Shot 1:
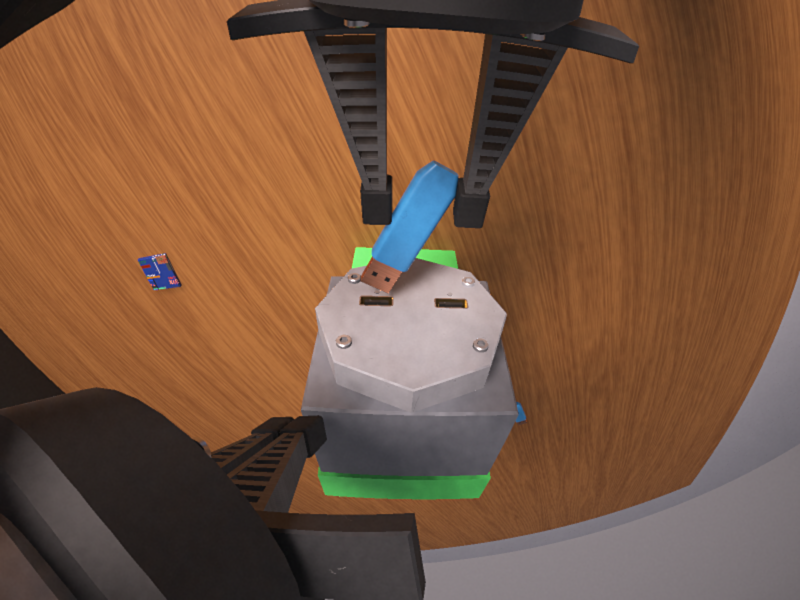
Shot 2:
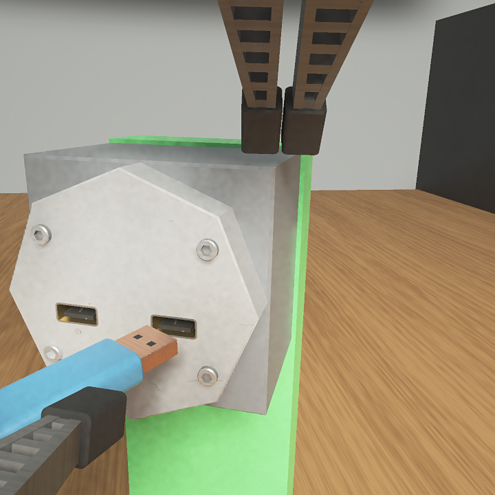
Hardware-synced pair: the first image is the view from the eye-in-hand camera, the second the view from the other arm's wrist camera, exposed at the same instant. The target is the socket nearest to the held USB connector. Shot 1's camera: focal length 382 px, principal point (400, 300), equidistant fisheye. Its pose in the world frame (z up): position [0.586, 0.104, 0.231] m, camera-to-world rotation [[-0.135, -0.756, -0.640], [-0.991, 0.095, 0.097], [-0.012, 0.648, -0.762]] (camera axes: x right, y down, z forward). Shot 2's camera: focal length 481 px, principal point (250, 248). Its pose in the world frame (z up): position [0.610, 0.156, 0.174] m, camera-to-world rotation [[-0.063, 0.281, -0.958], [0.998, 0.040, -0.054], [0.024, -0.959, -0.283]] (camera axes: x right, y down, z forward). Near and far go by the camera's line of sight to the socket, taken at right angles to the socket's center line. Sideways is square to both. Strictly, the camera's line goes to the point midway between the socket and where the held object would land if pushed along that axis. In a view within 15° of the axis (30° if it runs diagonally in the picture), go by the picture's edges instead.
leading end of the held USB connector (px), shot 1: (374, 284)
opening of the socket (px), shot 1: (376, 300)
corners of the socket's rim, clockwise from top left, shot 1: (361, 296), (392, 297), (391, 305), (359, 304)
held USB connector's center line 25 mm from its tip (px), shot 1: (405, 232)
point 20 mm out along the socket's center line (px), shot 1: (375, 259)
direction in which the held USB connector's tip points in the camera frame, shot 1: [-0.47, 0.71, 0.51]
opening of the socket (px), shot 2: (173, 326)
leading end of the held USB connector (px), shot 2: (162, 338)
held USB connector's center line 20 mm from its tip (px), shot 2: (96, 374)
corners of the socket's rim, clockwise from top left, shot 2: (152, 315), (195, 321), (195, 338), (152, 332)
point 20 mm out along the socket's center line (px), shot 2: (142, 362)
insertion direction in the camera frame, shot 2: [0.23, -0.27, 0.94]
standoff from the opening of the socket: 9 mm
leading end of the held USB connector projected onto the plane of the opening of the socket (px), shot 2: (175, 324)
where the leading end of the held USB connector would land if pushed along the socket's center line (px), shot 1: (374, 302)

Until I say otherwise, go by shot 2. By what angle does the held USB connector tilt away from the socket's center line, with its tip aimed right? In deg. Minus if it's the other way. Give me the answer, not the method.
18

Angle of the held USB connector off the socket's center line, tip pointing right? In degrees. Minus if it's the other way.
18

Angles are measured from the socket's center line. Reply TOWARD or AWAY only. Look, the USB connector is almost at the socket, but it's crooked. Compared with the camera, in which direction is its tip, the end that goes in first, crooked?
TOWARD

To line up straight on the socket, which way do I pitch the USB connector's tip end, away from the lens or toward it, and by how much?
Away from the lens, 21°
